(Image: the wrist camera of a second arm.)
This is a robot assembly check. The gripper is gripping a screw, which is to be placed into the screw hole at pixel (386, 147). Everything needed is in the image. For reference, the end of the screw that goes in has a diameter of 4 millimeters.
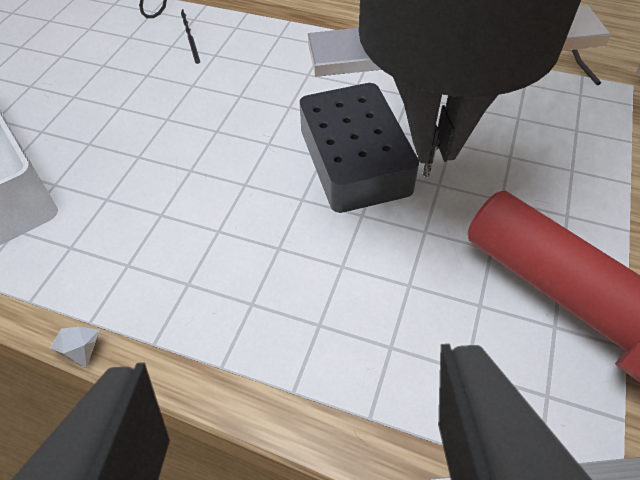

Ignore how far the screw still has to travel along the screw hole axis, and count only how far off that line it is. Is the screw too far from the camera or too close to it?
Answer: Too close to the camera, by 17.0 mm.

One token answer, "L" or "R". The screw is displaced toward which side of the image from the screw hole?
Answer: R

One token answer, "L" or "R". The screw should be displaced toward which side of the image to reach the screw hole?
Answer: L

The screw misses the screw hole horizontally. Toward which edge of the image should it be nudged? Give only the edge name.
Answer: left
